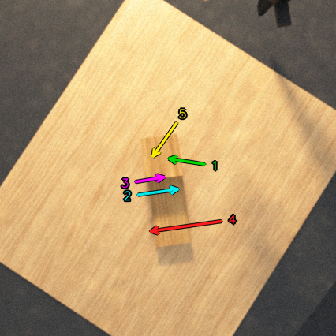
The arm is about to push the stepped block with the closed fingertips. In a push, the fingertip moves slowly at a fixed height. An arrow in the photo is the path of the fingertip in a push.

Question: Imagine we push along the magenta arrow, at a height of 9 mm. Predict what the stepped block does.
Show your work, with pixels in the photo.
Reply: The push goes from (135, 181) to (163, 177).
In the photo, it goes mostly right.
The center of mass is at (164, 176).
The push's line passes through the center of mass.
Pushing right, through the center of mass, slides it with almost no turn.
Answer: It slides along with almost no turn.
